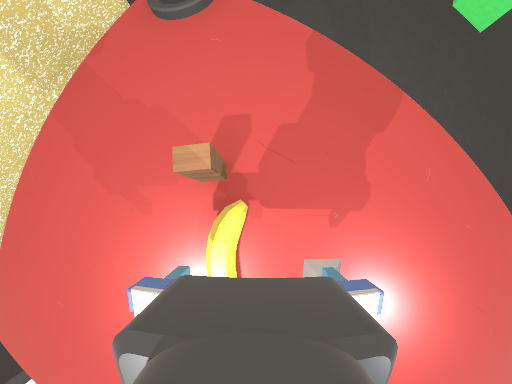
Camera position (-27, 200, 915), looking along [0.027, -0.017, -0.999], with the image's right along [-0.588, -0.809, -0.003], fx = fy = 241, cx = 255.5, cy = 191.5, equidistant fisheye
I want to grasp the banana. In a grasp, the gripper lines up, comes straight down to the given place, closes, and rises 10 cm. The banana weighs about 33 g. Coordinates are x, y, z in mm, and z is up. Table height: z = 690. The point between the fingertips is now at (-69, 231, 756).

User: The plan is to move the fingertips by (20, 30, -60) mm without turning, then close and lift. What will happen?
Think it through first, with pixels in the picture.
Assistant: Open fingertips: (170, 254) and (266, 258)
Their height above the table: 6 mm
Way in: clear.
The fingers overlap it by 17 mm from their tips.
Width at the pads: 27 mm
Once gripped, the pads press on it head-on.
Weight: about 33 g
Center of mass: (224, 253), 4 mm horizontally from the middle of where it's gripped
The pads can hold that.
Answer: It's held firmly, and lifts cleanly.
